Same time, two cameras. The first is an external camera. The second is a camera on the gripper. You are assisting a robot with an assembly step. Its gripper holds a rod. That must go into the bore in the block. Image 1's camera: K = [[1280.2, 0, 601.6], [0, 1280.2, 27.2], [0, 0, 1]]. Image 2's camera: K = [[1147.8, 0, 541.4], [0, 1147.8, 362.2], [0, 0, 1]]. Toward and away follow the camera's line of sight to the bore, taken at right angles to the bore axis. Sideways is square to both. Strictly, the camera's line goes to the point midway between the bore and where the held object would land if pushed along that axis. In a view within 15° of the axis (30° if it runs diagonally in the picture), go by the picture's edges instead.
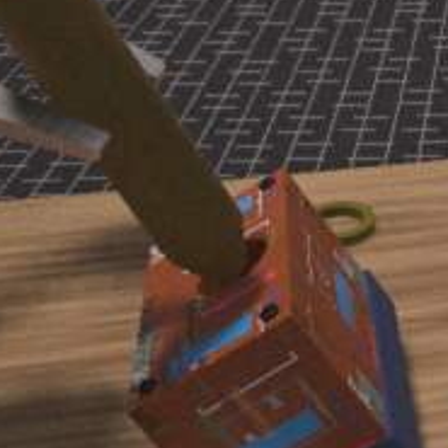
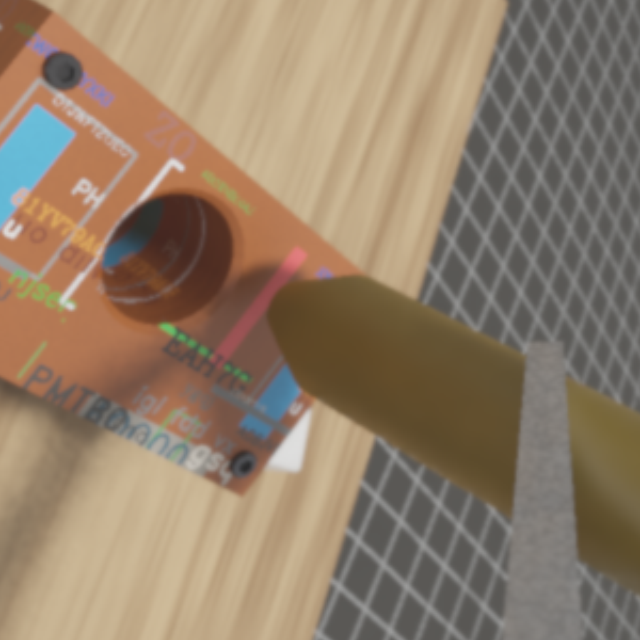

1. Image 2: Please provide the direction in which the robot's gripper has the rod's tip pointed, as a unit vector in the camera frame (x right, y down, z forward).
[-0.76, -0.38, 0.53]
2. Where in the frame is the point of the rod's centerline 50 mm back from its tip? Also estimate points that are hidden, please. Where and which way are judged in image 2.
[516, 434]
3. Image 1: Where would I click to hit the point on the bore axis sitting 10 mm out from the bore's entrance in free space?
[207, 237]
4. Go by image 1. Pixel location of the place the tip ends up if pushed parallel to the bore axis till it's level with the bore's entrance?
[245, 289]
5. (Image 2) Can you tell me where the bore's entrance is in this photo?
[173, 263]
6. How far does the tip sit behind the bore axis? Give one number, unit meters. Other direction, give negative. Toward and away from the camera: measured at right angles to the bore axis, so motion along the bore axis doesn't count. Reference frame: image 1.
-0.019
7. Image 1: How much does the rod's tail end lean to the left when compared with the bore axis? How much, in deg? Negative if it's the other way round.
-3
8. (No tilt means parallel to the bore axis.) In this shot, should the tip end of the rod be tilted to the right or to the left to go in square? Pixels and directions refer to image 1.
It should be tilted to the right.
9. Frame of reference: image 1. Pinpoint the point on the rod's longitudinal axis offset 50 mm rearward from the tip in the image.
[125, 123]
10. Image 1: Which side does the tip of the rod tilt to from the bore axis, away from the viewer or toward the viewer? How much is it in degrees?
Away, 6°
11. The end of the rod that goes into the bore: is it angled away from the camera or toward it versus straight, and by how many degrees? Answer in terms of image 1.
Away from the camera, 6°
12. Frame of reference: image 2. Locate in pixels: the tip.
[290, 308]
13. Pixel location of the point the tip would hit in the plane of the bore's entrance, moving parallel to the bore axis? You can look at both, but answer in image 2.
[267, 291]
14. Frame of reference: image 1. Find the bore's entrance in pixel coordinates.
[229, 263]
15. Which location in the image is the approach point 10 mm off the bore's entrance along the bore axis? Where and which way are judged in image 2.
[205, 287]
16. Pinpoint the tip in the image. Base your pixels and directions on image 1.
[229, 270]
